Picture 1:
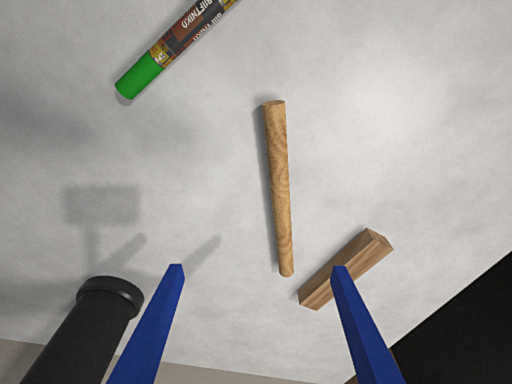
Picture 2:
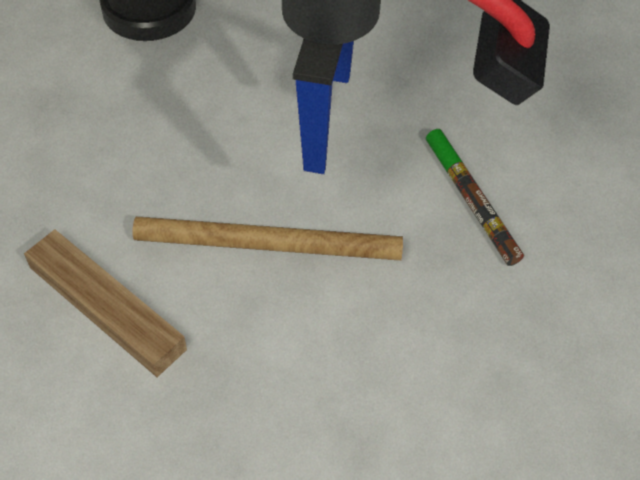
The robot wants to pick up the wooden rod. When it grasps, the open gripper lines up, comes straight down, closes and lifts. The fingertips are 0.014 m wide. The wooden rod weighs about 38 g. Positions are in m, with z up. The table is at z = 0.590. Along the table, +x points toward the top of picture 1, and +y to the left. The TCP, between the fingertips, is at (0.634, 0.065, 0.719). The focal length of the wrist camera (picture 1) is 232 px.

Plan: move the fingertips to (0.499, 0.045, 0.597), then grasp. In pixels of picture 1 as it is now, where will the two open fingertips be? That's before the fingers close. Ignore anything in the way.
(241, 262) and (304, 263)

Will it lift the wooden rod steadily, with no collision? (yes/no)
yes
